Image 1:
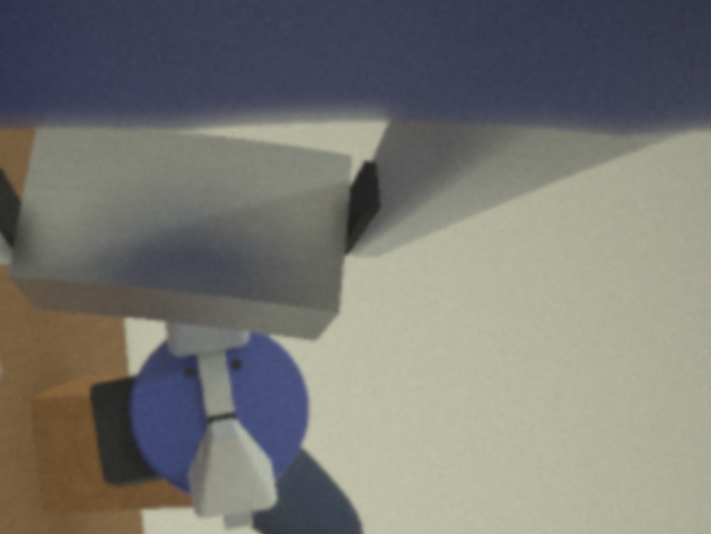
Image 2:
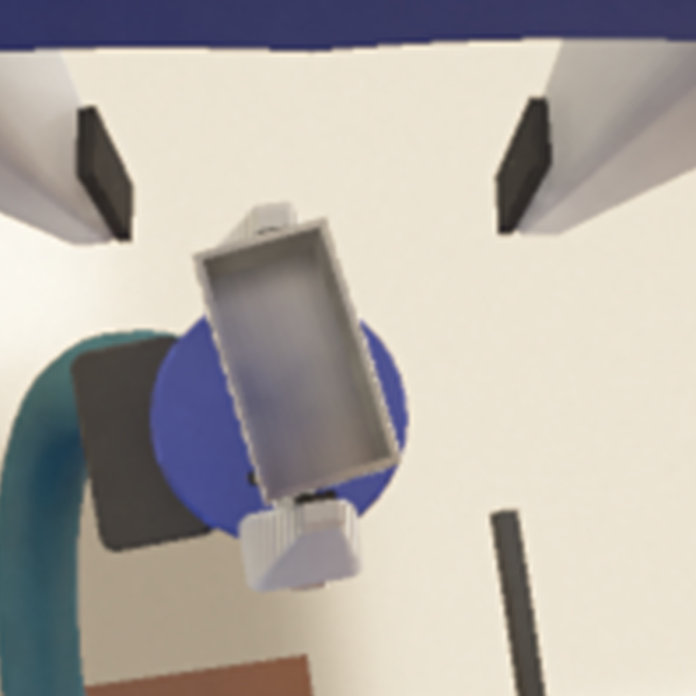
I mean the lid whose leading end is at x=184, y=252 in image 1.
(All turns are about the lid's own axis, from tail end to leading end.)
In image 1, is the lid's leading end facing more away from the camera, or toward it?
away
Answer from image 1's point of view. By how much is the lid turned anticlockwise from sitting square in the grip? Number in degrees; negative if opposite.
-8.1
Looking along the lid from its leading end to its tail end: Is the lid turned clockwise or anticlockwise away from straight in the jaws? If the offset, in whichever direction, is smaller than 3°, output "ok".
anticlockwise
